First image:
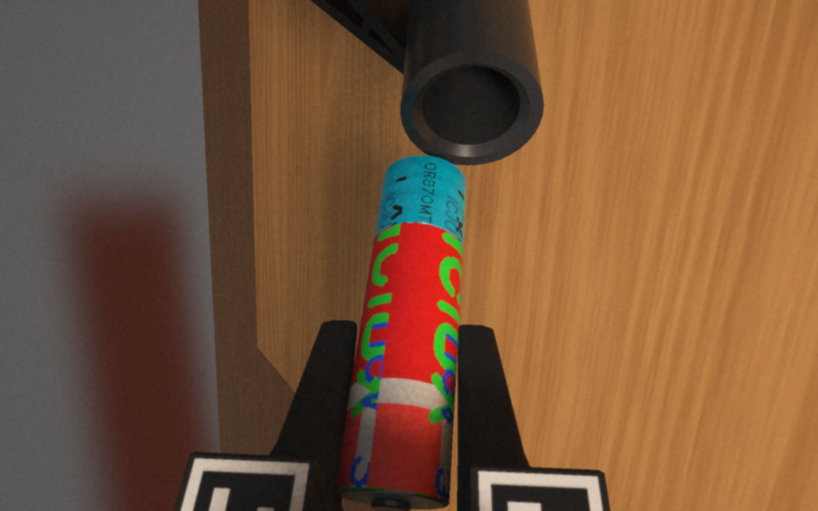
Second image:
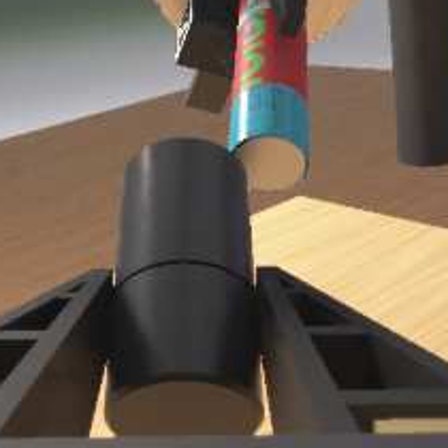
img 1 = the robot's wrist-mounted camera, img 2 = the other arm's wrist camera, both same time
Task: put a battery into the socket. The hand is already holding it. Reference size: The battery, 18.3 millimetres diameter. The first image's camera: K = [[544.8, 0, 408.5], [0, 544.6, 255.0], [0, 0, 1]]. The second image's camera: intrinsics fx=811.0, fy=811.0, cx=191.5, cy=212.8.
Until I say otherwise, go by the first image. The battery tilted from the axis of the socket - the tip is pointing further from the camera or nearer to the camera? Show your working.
If it were straight, the battery would be seen about 46° from end-on
It's seen about 51° from end-on
Its rear end leans 51 - 46 = 5° further from the camera, so its tip points nearer to the camera
Answer: Nearer
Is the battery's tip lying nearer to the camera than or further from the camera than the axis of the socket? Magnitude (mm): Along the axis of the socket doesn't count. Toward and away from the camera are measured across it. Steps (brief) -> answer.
The first image: tip at (424, 182), socket at (471, 114)
The second image: tip at (268, 164), socket at (185, 185)
Let g be the gap along the axis, d the offset away from the first image's camera, and s the offset to the right in the first image
s ≈ -9.5 mm
In the first image it looks 14.0 mm out along the axis: 0.64 g + 0.77 d + 0.05 s = 14.0
In the second image it looks 4.6 mm out along the axis: 0.7 g - 0.24 d - 0.68 s = 4.6
Solving: g = 2.9 mm, d = 16.3 mm
Answer: 16.3 mm further
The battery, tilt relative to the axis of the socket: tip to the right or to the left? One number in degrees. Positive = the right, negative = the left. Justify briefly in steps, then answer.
Tip at (424, 182)
50 mm back along its center line: (401, 406)
If it were straight, that would be at (415, 400)
The difference has a component of 15.6 px to the left
At about 5.88 px/mm, that's 15.6 / 5.88 = 2.7 mm
Its rear end leans asin(2.7 / 50) = 3° that way, so its tip points to the right
Answer: 3
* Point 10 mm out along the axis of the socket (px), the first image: (472, 149)
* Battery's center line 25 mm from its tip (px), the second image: (270, 93)
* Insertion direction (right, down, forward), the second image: [0.00, 0.72, -0.69]
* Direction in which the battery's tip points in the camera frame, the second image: [-0.08, 0.74, -0.67]
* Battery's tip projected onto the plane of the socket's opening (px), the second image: (269, 173)
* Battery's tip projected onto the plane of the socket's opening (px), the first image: (425, 173)
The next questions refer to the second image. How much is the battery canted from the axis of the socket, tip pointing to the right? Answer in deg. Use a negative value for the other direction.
-5
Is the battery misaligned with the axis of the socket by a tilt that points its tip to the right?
No
